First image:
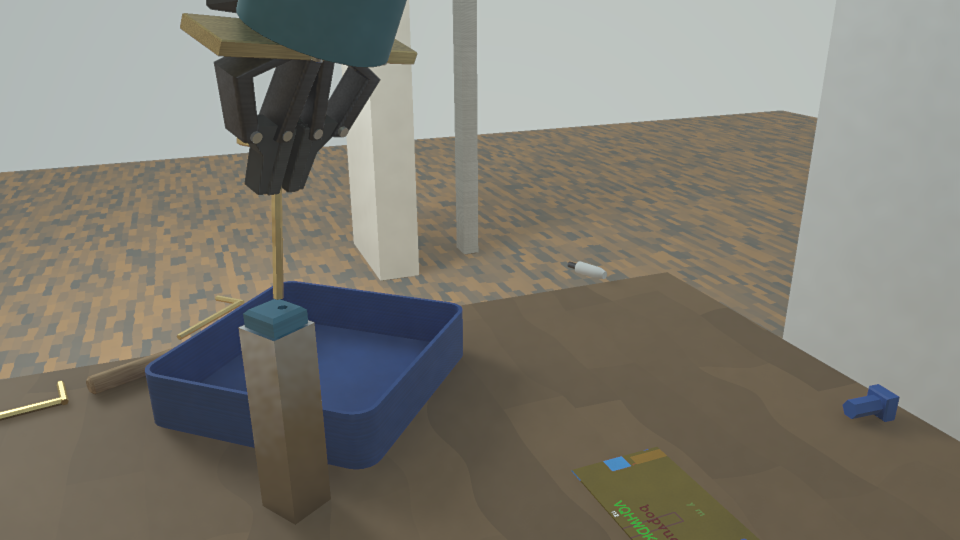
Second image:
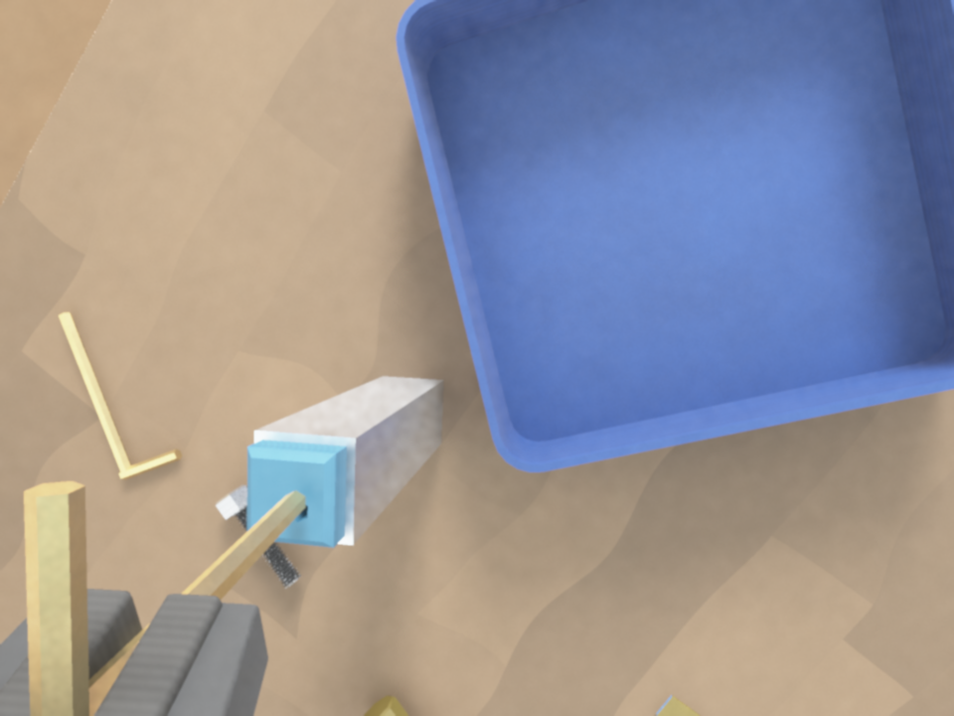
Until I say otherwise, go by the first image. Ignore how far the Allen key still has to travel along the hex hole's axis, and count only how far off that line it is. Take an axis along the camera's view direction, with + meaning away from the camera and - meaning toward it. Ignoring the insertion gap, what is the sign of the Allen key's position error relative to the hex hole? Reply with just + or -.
+

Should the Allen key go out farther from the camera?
No

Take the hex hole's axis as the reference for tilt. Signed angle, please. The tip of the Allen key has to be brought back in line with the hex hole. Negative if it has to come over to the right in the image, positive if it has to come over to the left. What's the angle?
-5°

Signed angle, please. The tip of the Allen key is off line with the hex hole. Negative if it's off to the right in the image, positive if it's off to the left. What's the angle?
5°

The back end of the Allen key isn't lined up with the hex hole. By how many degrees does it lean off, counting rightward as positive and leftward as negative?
+5°

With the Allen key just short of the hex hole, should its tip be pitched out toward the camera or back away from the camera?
Back away from the camera

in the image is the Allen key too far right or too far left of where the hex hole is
too far left
